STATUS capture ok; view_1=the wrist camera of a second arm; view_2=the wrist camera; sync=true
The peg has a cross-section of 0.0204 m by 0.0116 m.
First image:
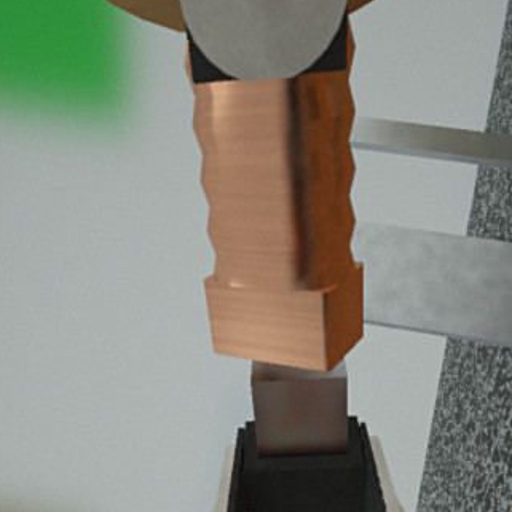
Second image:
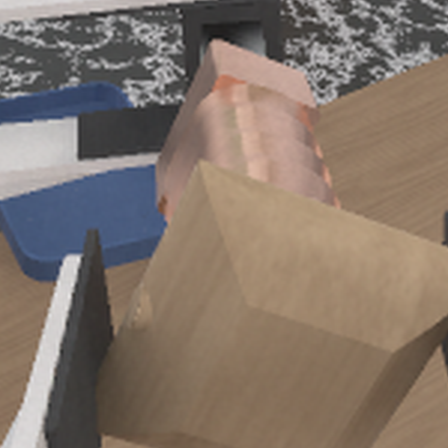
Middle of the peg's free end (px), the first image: [298, 365]
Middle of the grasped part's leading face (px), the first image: [288, 345]
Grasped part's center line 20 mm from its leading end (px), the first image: [281, 248]
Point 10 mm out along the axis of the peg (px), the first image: [295, 323]
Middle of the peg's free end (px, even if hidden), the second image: [236, 116]
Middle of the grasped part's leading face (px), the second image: [229, 122]
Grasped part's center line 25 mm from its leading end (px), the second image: [242, 190]
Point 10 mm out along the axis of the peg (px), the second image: [237, 141]
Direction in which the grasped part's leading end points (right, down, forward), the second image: [-0.05, -0.52, 0.86]
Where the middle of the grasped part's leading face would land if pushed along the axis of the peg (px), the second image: [228, 108]
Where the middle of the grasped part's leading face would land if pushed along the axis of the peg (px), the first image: [290, 368]
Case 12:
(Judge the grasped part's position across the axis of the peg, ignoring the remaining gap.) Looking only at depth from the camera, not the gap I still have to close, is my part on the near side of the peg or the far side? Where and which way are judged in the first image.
It's on the near side.
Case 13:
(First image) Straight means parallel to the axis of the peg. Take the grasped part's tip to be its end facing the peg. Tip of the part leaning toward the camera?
Yes
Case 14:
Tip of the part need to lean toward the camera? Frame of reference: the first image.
No
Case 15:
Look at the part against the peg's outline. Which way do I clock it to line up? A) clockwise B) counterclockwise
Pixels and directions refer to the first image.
B
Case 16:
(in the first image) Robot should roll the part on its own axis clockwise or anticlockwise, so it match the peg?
anticlockwise
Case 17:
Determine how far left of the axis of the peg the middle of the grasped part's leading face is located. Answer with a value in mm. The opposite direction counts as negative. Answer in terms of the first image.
1.8
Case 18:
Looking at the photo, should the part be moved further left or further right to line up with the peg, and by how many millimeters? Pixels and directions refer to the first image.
Further right, 1.8 mm
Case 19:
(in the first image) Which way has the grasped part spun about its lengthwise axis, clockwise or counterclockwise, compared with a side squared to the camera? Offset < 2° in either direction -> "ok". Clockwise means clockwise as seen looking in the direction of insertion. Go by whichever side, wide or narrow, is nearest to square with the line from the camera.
Clockwise
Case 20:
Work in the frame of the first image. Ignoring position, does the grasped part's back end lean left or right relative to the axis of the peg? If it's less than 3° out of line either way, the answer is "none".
none
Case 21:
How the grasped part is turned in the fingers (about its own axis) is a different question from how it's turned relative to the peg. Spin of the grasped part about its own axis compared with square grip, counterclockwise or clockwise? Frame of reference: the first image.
Clockwise
